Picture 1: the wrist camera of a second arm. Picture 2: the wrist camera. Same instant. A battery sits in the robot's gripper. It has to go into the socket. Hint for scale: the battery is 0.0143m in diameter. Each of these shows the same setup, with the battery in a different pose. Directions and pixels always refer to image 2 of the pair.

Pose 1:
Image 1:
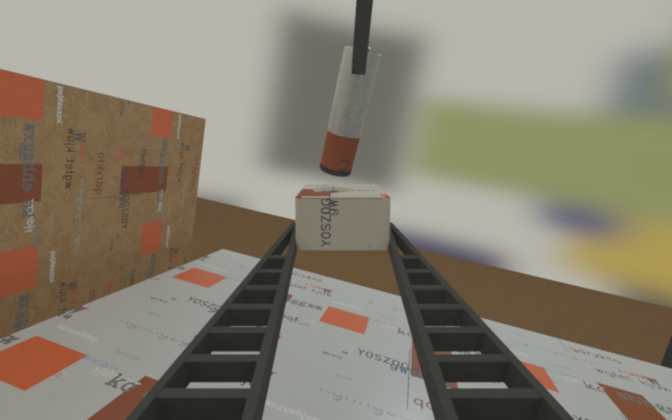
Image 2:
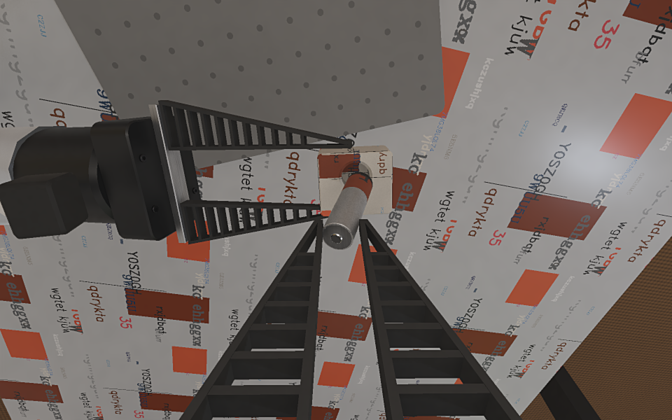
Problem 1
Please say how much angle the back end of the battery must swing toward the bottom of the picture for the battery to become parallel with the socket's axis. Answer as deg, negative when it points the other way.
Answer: -13
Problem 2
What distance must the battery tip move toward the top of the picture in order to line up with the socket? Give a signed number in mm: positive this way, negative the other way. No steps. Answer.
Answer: +1.5
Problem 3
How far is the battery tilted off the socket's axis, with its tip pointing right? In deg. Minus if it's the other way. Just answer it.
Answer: +15

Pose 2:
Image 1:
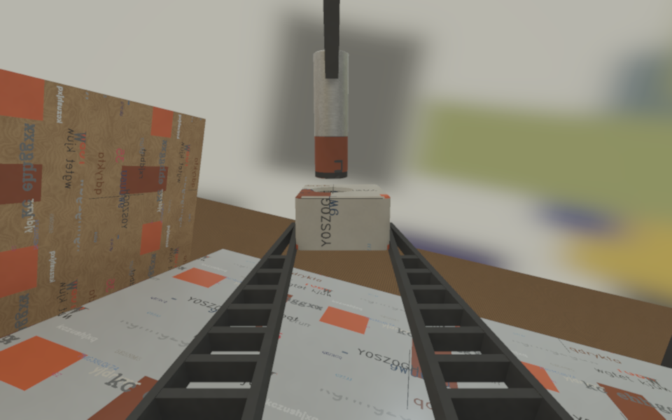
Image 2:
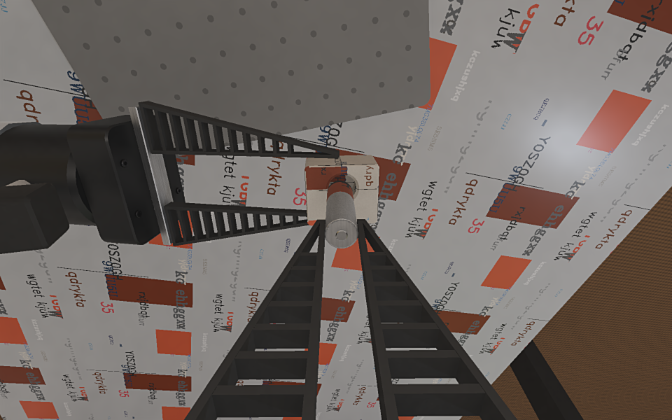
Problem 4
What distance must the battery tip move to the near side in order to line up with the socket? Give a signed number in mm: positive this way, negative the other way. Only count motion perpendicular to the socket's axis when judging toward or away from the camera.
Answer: -0.4
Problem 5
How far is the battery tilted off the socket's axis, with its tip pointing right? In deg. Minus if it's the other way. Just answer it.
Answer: +3

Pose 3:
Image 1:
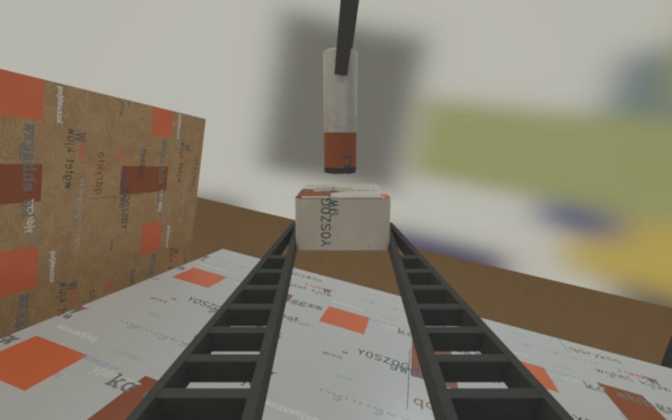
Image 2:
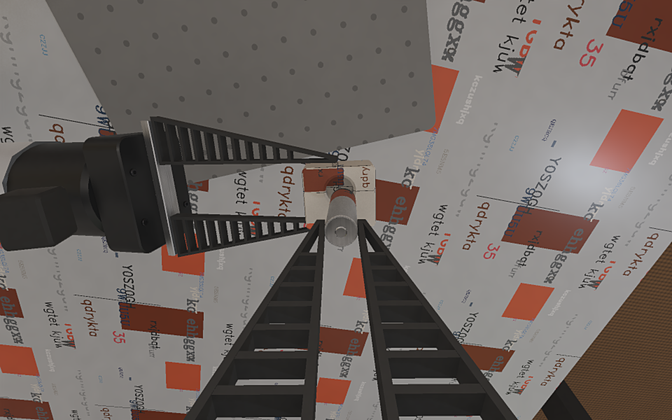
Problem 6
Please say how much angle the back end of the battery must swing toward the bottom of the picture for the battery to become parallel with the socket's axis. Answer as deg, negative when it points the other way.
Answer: 0
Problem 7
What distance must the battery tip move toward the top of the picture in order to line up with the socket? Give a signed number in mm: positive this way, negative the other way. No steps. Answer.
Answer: +3.7
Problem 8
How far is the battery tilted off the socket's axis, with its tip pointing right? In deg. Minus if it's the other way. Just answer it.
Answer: +2
